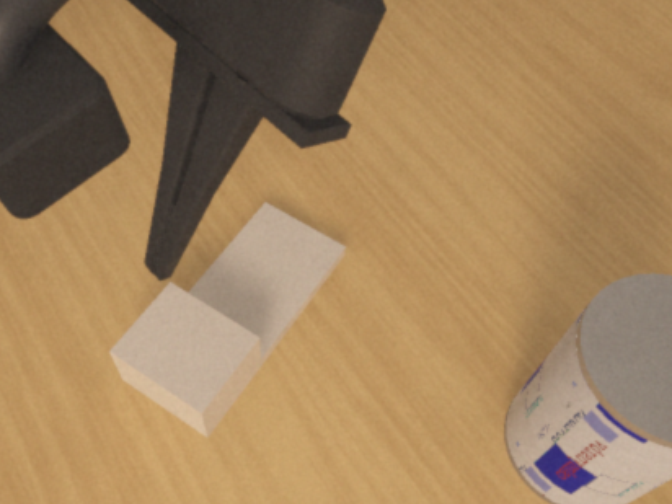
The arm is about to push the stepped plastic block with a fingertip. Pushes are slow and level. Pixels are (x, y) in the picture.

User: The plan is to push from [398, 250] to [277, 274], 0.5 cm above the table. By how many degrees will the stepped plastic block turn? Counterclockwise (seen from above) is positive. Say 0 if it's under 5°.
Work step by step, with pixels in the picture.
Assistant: In the picture, it goes mostly left.
The center of mass is at [213, 332]. Projected to the push's height, it's at [215, 339].
The push's line passes above the center of mass.
Pushing left, above the center of mass, turns it counterclockwise.
Answer: 21
